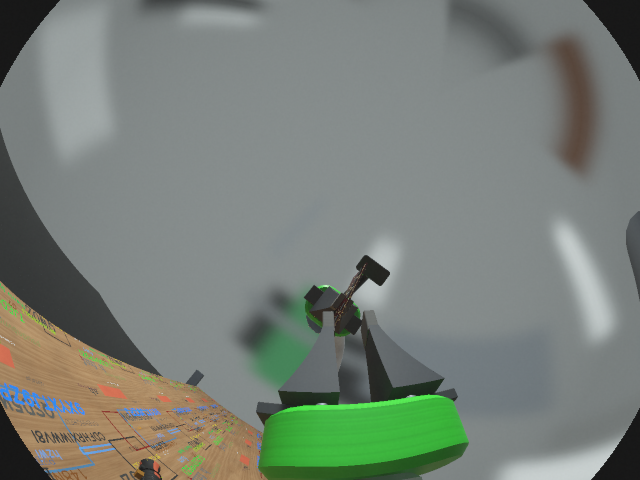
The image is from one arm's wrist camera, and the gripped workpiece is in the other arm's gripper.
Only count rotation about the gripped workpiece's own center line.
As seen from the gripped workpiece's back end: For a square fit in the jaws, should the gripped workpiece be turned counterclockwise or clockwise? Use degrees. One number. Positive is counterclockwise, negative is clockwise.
9
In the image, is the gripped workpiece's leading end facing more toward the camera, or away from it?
toward
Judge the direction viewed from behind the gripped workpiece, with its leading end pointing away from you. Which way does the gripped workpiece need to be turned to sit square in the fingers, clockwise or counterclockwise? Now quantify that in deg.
counterclockwise, 9 degrees
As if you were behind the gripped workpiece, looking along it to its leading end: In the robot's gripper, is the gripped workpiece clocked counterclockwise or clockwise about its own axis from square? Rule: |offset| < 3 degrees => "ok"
clockwise
